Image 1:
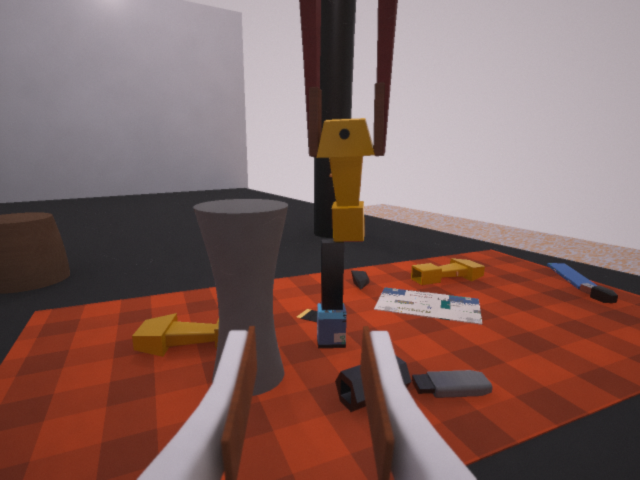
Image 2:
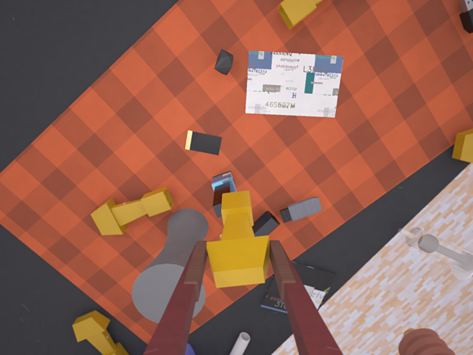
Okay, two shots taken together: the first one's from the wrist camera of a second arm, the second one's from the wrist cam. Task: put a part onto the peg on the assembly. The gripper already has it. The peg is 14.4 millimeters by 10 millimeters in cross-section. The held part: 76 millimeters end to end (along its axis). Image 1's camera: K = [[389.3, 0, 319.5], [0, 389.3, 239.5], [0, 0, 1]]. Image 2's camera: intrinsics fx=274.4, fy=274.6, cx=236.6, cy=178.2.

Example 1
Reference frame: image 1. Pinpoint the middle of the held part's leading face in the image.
(349, 237)

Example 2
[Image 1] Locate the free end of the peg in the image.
(332, 241)

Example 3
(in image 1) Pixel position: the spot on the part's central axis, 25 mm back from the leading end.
(347, 201)

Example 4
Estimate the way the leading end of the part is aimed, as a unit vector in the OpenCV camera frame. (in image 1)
[0.06, 0.93, 0.36]

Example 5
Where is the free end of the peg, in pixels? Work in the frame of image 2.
(224, 209)

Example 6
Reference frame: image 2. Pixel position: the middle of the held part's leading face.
(237, 201)

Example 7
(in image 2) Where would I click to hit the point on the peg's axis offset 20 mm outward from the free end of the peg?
(223, 220)

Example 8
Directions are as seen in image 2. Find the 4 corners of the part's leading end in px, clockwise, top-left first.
(222, 193), (249, 190), (251, 208), (225, 211)

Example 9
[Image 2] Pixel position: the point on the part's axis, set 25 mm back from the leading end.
(237, 219)

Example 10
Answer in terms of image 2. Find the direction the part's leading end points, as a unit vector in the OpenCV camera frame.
[-0.01, -0.42, 0.91]

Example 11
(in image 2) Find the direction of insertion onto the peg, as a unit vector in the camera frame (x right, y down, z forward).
[-0.04, -0.28, 0.96]

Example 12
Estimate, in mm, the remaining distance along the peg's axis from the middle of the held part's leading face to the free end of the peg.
2 mm

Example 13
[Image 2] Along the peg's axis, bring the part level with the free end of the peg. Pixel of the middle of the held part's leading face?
(237, 200)

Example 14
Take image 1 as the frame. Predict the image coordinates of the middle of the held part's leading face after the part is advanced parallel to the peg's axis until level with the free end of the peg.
(349, 239)

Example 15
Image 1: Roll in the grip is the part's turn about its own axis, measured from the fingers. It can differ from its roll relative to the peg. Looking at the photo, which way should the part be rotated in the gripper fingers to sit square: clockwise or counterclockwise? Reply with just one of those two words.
clockwise

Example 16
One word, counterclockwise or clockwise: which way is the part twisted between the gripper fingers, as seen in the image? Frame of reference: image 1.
counterclockwise

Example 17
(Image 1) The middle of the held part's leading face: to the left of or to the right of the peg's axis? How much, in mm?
11 mm right

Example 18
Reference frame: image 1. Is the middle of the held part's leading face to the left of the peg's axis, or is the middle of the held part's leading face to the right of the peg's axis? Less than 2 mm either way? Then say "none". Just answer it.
right

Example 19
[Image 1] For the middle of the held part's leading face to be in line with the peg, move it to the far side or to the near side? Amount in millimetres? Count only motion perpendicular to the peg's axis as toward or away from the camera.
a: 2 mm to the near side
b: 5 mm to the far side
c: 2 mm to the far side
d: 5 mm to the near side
d

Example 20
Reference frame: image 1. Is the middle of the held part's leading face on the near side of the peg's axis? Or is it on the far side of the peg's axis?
far side

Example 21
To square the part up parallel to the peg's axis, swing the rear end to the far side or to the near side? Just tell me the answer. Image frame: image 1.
far side

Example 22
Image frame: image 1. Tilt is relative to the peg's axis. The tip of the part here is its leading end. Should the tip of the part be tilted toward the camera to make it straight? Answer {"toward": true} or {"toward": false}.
{"toward": true}

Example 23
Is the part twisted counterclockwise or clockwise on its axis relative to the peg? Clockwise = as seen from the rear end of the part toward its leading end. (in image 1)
clockwise

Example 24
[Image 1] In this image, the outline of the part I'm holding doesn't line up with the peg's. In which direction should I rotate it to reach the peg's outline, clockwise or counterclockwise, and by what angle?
Counterclockwise, 12°.
